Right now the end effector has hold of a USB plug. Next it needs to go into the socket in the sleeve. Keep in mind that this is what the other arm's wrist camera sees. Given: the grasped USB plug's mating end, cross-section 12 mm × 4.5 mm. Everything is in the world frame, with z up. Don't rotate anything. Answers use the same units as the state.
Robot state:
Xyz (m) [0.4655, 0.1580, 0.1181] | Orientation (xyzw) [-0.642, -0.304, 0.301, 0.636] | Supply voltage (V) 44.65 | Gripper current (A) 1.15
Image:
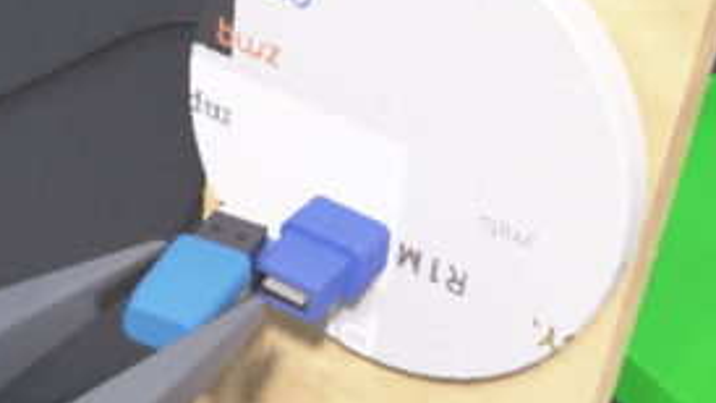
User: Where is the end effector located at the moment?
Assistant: [0.4655, 0.1580, 0.1181]
